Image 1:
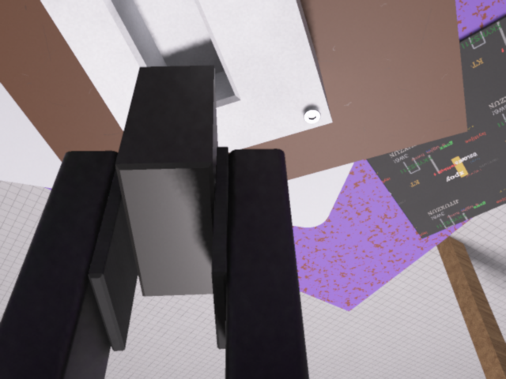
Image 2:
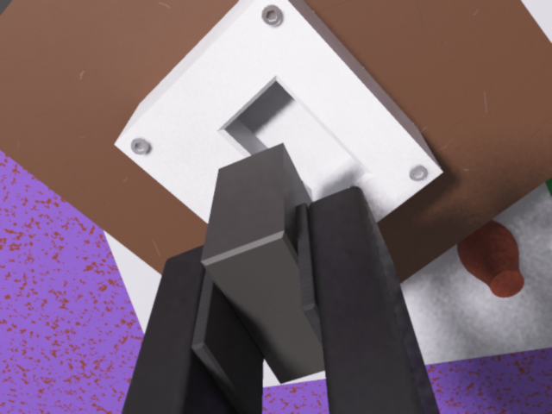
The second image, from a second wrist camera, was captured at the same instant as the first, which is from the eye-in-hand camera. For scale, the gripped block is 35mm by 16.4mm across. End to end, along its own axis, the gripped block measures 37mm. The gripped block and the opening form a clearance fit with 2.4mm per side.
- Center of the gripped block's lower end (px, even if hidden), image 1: (183, 130)
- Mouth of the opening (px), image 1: (176, 53)
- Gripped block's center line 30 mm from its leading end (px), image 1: (175, 213)
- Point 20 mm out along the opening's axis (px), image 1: (170, 89)
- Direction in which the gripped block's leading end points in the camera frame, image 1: [-0.05, -0.64, 0.77]
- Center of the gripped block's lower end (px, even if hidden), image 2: (281, 213)
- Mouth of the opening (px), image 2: (296, 153)
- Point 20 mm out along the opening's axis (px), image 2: (299, 183)
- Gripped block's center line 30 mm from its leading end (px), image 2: (282, 292)
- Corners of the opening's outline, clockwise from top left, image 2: (223, 131), (276, 81), (367, 174), (314, 216)
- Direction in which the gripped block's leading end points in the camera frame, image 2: [0.01, -0.52, 0.85]
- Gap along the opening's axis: 35.6 mm
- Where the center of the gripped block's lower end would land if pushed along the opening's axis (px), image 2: (280, 153)
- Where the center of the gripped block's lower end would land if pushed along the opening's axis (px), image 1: (192, 58)
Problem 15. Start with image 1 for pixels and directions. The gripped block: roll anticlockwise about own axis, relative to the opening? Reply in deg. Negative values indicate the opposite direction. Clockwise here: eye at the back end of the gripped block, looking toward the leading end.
-19
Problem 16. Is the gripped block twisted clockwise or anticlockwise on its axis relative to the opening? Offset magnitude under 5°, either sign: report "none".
Clockwise
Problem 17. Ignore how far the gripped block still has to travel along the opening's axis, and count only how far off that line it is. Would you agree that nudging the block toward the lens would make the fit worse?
No
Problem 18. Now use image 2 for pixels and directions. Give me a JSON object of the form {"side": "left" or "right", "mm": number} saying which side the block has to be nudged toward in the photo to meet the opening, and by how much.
{"side": "right", "mm": 4.8}
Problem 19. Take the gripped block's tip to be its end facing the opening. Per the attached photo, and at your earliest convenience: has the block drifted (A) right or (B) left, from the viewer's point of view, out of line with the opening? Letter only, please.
B
